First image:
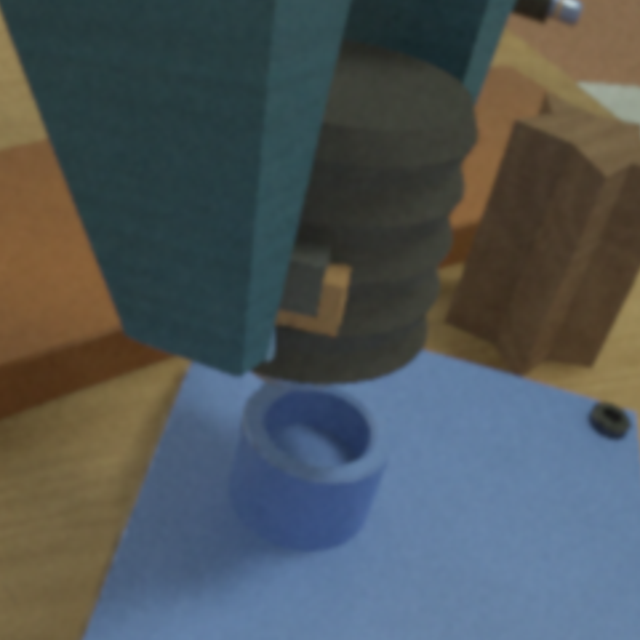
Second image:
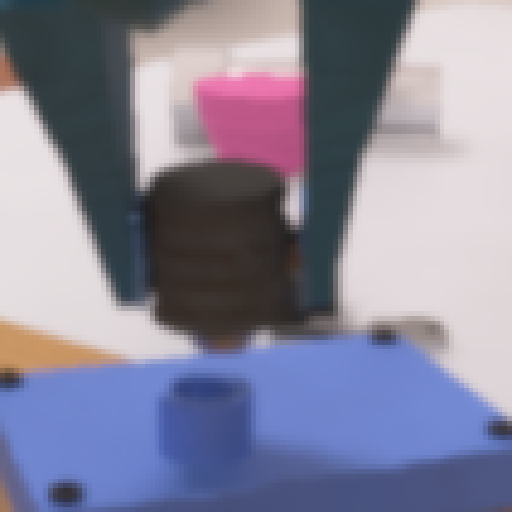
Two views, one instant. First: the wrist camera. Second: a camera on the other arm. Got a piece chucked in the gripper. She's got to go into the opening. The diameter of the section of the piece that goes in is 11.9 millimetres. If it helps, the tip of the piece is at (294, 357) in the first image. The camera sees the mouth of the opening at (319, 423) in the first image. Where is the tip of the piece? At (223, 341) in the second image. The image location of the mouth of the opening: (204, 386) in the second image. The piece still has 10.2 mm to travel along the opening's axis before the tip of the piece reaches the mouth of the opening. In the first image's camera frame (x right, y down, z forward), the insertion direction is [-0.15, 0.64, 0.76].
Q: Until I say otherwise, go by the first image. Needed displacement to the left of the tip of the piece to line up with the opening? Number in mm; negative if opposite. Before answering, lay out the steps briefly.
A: Tip at (294, 357), opening at (319, 423)
Gap along the axis ≈ 10.2 mm
Pushed straight in, it lands at (278, 426)
Its miss has a component of 38.8 px to the left
Scale that way ≈ 8.85 px/mm
Offset = 38.8 / 8.85 = 4.4 mm
Answer: -4.4
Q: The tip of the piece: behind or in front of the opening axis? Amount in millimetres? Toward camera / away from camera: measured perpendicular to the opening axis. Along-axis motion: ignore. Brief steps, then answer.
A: The first image: tip at (294, 357), opening at (319, 423)
The second image: tip at (223, 341), opening at (204, 386)
Let g be the gap along the axis, d the offset away from the first image's camera, and s the offset to the right in the first image
s ≈ -4.4 mm
In the first image it looks 5.9 mm out along the axis: 0.73 g + 0.68 d + 0.02 s = 5.9
In the second image it looks 8.1 mm out along the axis: 0.93 g - 0.11 d + 0.36 s = 8.1
Solving: g = 10.2 mm, d = -2.1 mm
Answer: 2.1 mm in front
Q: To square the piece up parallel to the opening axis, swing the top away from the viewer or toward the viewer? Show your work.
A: If it were straight, the piece would be seen about 50° from end-on
It's seen about 54° from end-on
Its top leans 54 - 50 = 4° away from the viewer, so its tip points toward the viewer
Answer: toward
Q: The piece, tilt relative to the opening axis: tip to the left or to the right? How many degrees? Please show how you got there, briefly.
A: Tip at (294, 357)
30 mm back along its center line: (339, 89)
If it were straight, that would be at (355, 101)
The difference has a component of 19.4 px to the left
At about 11.52 px/mm, that's 19.4 / 11.52 = 1.7 mm
Its top leans asin(1.7 / 30) = 3° that way, so its tip points to the right
Answer: 3 deg right
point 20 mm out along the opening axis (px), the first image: (358, 282)
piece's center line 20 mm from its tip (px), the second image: (218, 239)
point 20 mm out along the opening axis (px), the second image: (204, 284)
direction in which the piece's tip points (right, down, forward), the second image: [0.02, 0.96, 0.28]
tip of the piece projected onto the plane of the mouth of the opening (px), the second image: (223, 393)
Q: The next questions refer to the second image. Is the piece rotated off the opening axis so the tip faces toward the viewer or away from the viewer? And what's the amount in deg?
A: 4 deg away
